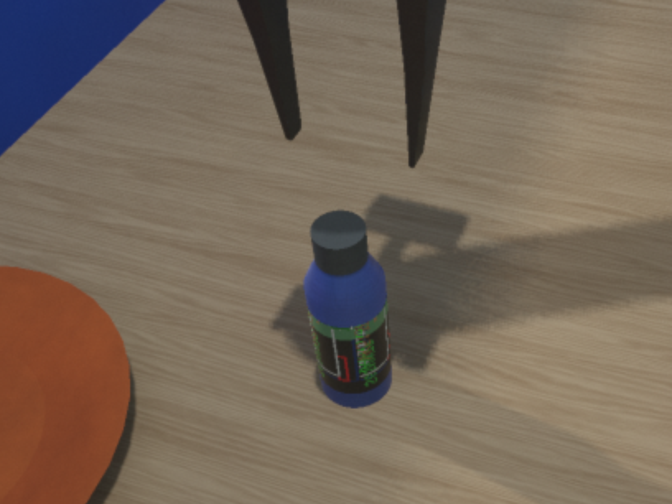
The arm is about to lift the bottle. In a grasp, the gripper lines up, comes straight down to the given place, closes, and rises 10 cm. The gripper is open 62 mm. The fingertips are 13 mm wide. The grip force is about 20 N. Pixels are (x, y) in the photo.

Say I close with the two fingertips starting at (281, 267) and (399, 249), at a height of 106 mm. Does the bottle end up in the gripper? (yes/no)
yes
